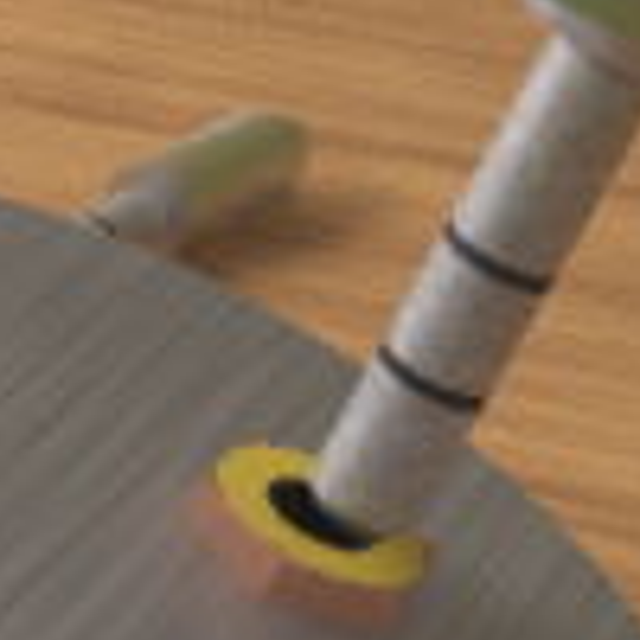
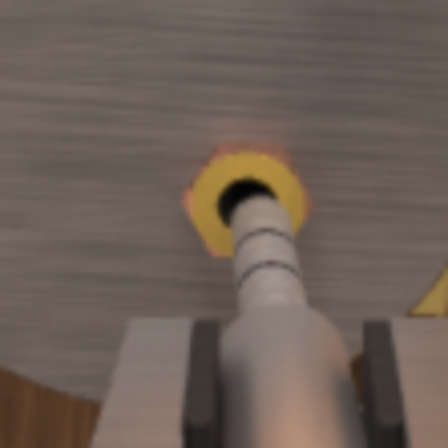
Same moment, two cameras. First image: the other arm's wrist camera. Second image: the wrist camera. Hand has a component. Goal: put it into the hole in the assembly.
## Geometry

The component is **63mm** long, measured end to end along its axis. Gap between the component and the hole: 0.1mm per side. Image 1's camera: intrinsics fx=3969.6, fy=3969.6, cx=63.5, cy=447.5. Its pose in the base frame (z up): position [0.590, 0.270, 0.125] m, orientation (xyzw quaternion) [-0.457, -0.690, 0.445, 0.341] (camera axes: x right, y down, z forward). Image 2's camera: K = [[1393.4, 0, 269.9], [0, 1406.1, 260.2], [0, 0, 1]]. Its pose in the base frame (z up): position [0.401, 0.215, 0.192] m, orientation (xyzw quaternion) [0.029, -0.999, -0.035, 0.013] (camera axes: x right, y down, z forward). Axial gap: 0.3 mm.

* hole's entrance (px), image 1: (321, 514)
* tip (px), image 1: (354, 515)
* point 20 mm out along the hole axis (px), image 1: (489, 208)
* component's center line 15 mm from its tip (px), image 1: (483, 283)
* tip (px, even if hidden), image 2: (260, 221)
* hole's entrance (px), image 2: (247, 206)
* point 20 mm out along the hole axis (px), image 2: (244, 291)
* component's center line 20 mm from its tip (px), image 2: (273, 308)
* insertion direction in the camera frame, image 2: [0.00, -0.43, 0.90]
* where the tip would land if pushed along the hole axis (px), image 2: (260, 220)
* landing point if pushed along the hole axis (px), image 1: (352, 520)

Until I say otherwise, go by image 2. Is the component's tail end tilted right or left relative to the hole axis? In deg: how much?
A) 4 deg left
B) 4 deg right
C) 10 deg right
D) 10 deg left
B

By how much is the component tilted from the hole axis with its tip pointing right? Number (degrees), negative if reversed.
-4

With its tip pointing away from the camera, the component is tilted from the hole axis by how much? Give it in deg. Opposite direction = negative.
0

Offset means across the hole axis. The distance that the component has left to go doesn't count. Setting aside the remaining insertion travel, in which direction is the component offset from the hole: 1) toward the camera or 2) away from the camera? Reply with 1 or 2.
2

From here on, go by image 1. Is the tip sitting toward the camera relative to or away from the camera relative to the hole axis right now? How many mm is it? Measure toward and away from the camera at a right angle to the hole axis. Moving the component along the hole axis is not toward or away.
1.3 mm away

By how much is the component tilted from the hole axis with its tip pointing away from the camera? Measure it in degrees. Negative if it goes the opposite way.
-4
